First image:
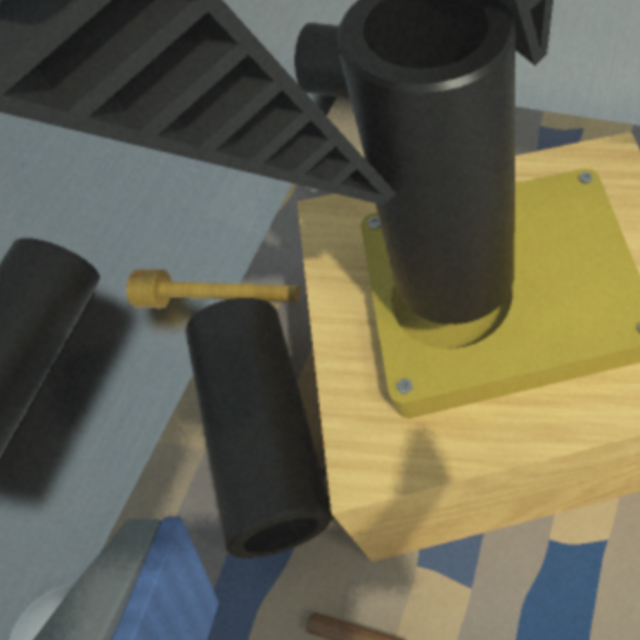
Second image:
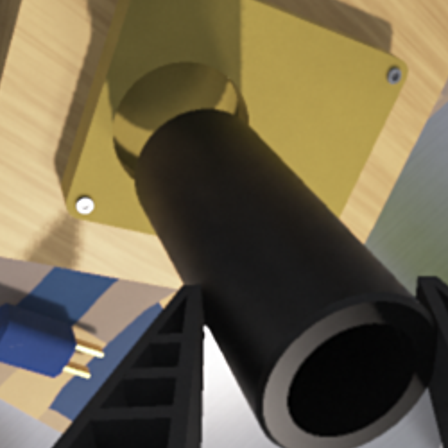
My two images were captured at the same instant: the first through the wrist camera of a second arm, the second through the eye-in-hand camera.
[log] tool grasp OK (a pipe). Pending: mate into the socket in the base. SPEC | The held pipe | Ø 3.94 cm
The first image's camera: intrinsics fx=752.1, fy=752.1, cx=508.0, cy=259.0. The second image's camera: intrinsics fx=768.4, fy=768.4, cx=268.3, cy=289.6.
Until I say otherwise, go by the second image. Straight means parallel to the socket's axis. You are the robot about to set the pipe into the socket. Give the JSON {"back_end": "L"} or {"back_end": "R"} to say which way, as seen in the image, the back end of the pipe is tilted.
{"back_end": "R"}
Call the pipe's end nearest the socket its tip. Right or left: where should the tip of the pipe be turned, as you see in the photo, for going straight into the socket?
right
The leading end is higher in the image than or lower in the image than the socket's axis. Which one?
Lower
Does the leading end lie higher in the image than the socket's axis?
No
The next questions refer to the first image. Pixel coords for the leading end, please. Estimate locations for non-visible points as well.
(454, 272)
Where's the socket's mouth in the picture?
(451, 294)
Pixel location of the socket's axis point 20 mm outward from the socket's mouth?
(446, 263)
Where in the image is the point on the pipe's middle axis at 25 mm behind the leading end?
(449, 225)
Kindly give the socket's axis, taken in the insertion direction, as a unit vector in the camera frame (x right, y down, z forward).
[0.03, 0.56, 0.83]
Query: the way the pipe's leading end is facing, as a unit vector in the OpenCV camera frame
[0.01, 0.57, 0.82]
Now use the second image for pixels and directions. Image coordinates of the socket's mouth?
(182, 131)
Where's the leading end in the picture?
(201, 174)
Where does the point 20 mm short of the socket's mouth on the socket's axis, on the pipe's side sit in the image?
(200, 157)
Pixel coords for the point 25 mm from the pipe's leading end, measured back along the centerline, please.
(229, 213)
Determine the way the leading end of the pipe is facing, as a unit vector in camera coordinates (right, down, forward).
[-0.37, -0.52, 0.77]
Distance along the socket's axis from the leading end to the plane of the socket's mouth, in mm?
20.6 mm
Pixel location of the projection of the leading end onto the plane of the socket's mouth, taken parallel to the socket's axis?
(183, 147)
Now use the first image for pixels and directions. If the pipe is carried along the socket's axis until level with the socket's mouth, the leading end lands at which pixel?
(460, 304)
